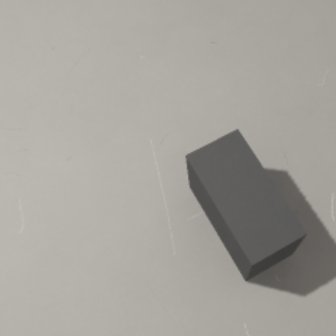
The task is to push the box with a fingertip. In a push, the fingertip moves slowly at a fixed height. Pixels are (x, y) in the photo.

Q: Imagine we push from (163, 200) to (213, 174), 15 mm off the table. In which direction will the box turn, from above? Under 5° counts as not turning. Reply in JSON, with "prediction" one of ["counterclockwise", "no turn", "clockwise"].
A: {"prediction": "clockwise"}
